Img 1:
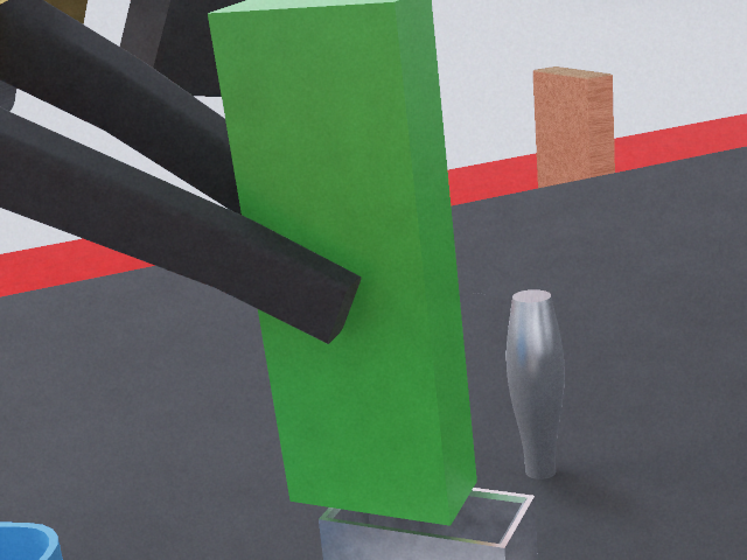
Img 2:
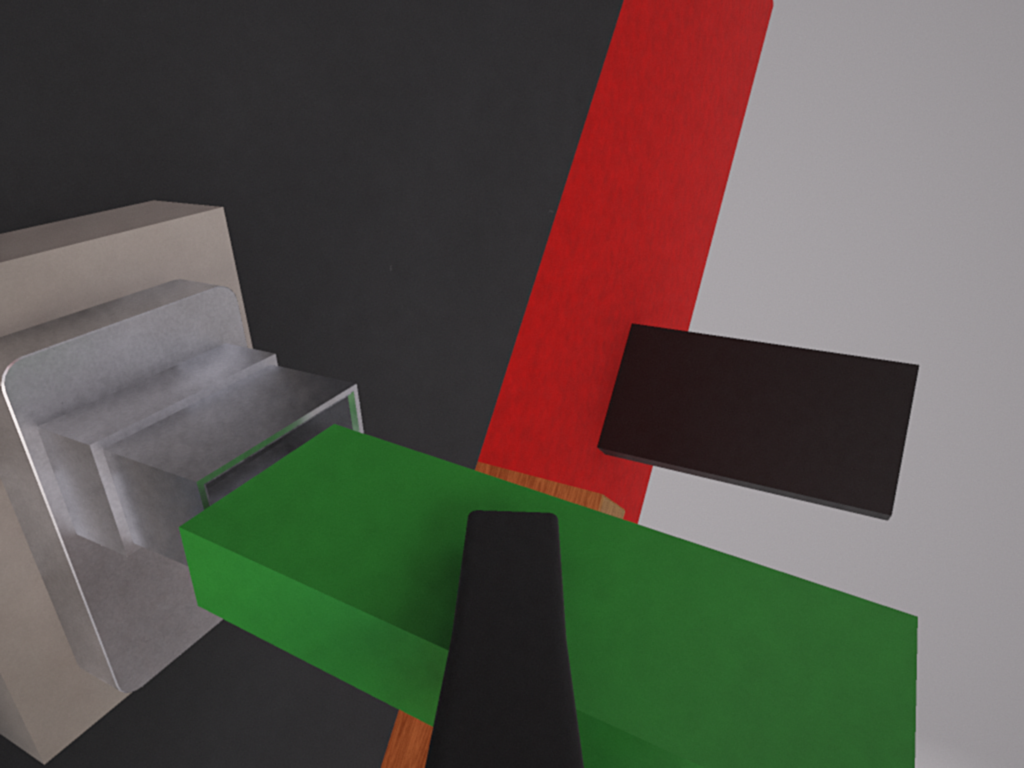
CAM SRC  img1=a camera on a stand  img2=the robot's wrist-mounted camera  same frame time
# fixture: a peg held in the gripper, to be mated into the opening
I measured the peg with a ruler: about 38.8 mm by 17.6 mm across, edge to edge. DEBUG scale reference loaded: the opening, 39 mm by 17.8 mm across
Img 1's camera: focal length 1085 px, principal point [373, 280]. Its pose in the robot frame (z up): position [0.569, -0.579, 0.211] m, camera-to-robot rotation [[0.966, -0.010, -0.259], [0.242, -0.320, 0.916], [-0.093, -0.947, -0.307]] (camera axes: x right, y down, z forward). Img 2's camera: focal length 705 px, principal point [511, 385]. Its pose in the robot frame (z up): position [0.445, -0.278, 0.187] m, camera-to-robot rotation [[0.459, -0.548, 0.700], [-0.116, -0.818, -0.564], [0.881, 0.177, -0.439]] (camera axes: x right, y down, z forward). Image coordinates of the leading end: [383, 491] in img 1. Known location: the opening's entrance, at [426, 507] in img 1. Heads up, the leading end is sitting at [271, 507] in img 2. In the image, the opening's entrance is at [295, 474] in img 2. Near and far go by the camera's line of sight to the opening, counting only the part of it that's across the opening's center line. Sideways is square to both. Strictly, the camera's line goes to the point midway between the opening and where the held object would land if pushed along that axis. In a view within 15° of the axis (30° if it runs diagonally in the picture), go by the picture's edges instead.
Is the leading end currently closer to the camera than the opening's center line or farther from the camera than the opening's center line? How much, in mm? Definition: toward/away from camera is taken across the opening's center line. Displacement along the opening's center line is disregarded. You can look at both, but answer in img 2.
Closer, 6.6 mm

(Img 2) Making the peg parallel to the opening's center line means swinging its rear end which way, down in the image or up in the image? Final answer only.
Up

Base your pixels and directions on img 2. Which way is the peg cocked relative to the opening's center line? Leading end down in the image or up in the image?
Up

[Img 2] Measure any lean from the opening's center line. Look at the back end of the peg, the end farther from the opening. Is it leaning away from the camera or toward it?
Away

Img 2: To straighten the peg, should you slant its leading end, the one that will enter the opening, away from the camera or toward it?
away
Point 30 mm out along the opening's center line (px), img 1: [415, 384]
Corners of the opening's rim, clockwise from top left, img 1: [364, 478], [522, 499], [497, 540], [331, 515]
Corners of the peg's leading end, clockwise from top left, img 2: [178, 526], [334, 423], [341, 492], [197, 605]
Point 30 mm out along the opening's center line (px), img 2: [415, 511]
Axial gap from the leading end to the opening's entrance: 3.1 mm
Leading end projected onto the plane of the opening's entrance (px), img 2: [259, 503]
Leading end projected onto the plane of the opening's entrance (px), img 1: [384, 503]
